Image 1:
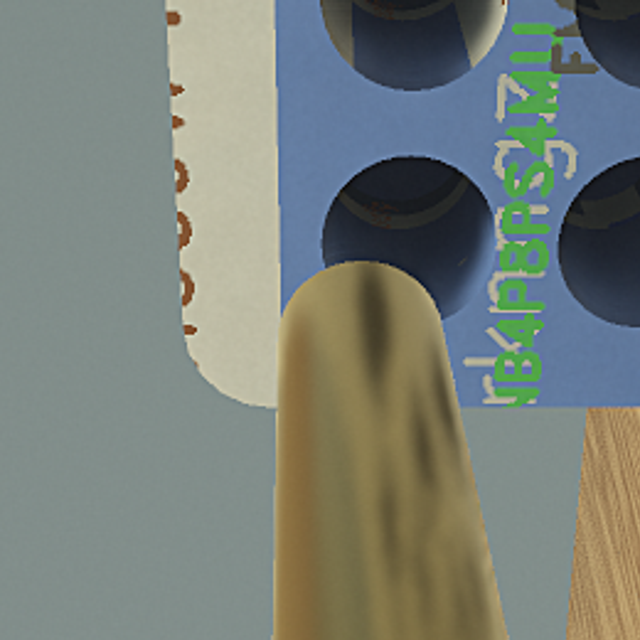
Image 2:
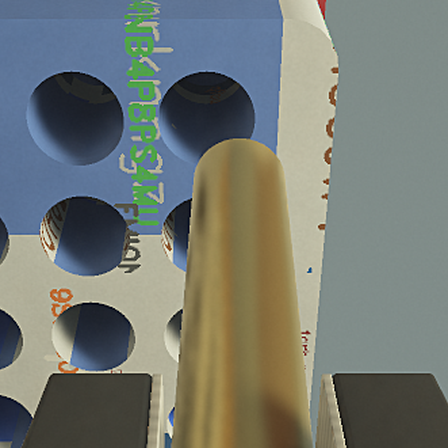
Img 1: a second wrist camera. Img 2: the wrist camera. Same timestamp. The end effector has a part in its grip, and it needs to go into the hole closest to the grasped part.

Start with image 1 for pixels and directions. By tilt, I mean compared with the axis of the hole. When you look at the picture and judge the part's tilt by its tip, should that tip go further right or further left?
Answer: The tip should go further right.
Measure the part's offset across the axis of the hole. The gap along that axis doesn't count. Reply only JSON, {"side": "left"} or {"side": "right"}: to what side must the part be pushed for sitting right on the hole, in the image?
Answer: {"side": "right"}
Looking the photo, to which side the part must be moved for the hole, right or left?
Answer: Right
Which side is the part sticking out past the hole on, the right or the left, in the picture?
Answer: left
